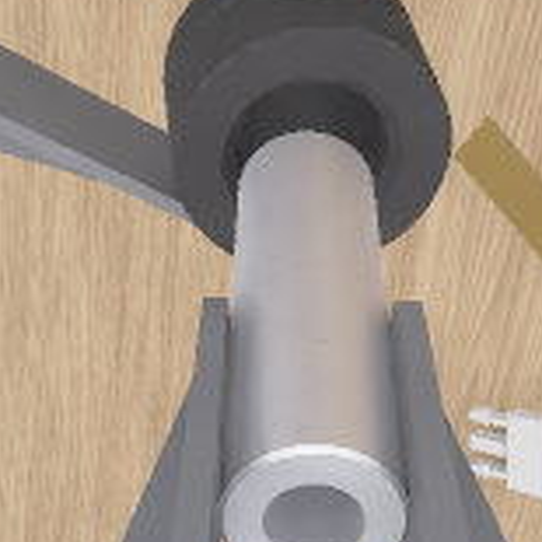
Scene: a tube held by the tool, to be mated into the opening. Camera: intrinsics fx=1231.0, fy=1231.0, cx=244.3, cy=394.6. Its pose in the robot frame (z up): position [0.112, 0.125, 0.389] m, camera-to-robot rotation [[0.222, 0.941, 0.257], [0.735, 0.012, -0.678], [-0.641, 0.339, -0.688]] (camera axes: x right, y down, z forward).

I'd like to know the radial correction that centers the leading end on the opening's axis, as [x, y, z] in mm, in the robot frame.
[2.3, 0.8, -2.3]

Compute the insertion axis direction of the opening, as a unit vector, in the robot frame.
[-0.47, -0.58, -0.67]

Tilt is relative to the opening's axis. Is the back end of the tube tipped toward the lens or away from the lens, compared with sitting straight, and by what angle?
Toward the lens, 7°

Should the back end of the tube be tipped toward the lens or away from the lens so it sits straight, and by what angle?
Away from the lens, 7°

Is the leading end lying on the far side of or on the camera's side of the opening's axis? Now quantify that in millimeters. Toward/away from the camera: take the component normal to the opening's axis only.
camera's side, 3 mm

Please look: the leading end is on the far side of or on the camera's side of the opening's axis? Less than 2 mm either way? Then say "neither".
camera's side

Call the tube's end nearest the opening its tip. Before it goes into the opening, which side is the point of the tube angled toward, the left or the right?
It's angled toward the right.

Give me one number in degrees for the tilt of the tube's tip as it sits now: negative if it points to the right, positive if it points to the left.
-6°

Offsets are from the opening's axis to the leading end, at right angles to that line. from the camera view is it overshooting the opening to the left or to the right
to the left

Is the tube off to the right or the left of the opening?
It's off to the left.

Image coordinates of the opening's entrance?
(313, 159)

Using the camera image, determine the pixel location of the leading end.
(306, 193)

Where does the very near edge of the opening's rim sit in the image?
(296, 92)

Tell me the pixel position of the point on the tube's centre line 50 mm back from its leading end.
(312, 459)

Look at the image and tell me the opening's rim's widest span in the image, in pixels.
156 px

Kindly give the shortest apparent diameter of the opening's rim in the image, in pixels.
131 px

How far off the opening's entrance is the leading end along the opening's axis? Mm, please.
11 mm

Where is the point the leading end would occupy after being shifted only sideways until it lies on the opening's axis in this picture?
(326, 206)

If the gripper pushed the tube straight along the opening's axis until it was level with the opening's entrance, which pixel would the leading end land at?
(294, 146)
